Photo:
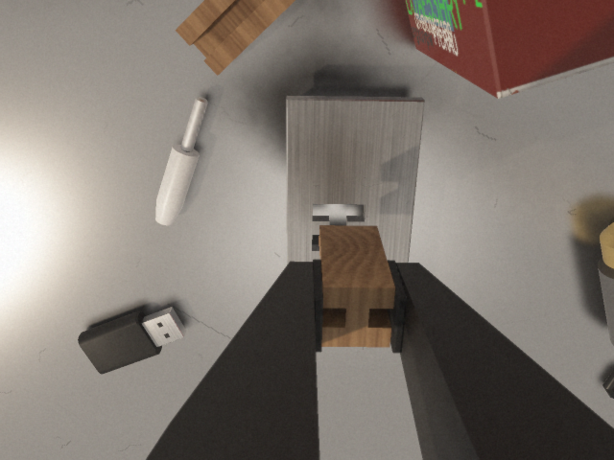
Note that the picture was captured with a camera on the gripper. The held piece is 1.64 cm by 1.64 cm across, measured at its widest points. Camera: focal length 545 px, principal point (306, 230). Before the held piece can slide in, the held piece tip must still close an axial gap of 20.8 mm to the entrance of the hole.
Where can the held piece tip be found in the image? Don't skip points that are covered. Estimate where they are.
(347, 251)
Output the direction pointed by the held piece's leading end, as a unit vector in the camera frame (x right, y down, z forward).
[0.00, -0.42, 0.91]
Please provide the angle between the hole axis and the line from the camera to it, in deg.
25
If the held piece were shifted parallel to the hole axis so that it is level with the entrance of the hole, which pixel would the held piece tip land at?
(342, 222)
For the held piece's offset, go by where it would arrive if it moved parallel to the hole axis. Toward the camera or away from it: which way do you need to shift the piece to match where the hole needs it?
Away
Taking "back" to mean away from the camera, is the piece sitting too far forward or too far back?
too far forward
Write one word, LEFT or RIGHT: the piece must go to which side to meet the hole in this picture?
LEFT
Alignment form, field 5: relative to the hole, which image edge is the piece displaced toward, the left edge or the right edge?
Right edge
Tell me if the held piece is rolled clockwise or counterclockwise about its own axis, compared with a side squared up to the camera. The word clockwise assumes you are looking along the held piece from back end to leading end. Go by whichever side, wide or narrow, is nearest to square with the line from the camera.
Clockwise
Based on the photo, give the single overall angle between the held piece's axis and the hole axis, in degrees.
0
